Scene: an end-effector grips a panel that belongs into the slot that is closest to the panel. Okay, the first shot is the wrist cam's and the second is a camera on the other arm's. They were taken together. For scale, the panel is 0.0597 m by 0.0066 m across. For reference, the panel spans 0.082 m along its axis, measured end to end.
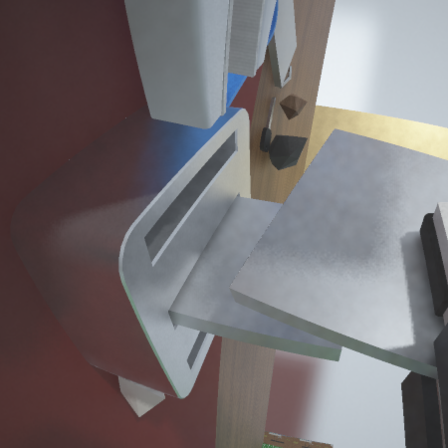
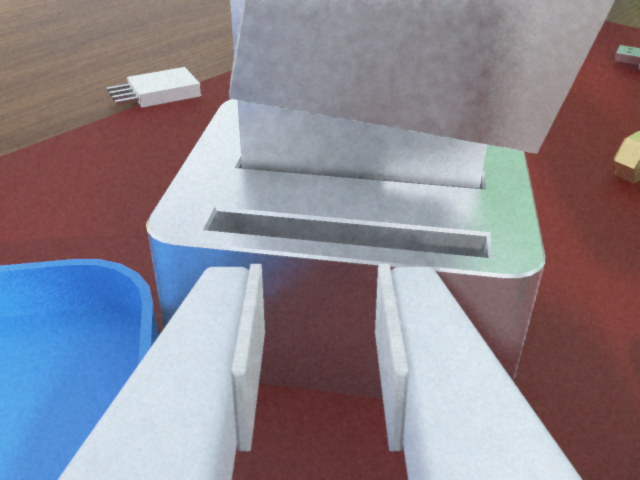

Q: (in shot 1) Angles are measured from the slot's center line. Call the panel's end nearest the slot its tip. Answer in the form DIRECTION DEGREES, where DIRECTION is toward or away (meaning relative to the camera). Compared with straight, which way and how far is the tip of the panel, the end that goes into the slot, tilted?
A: away 11
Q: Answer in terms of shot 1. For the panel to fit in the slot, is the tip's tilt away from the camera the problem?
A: Yes
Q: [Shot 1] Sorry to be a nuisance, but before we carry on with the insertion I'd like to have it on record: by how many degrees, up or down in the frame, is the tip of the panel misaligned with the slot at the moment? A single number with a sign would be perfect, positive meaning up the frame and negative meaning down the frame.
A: +8°
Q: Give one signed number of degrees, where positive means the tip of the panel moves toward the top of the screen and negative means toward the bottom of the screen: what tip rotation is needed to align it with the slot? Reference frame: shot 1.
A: -8
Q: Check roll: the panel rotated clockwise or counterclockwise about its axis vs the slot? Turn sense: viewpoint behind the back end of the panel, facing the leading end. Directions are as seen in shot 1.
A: Counterclockwise
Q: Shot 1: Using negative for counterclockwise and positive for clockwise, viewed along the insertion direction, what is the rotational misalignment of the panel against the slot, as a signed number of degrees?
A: -13°
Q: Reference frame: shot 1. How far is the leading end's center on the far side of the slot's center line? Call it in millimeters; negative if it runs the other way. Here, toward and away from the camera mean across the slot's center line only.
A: -8
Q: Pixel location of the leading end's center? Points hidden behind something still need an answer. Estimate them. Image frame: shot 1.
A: (291, 201)
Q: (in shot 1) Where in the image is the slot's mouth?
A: (201, 183)
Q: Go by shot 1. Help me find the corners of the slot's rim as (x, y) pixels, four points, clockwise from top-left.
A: (236, 130), (237, 150), (153, 263), (146, 238)
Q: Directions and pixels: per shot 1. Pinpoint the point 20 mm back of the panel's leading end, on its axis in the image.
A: (364, 224)
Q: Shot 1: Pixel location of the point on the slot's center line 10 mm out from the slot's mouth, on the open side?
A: (231, 188)
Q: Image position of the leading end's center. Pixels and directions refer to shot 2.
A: (387, 119)
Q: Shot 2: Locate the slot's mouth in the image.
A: (346, 231)
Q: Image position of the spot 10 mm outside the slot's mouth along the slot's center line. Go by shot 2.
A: (348, 192)
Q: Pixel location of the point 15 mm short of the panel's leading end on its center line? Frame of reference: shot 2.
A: (413, 44)
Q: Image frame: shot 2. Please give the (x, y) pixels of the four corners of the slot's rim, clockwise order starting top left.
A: (216, 208), (487, 233), (489, 256), (206, 228)
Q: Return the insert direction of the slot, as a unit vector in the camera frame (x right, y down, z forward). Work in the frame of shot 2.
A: [-0.01, 0.81, 0.59]
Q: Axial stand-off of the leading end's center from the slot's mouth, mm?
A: 30 mm
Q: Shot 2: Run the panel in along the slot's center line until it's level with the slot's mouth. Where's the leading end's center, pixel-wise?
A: (378, 245)
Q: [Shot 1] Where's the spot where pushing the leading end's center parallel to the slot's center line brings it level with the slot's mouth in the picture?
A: (188, 184)
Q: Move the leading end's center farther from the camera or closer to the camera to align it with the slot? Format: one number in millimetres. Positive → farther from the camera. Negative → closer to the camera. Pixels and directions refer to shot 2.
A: +5
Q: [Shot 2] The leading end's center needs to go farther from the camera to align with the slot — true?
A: Yes
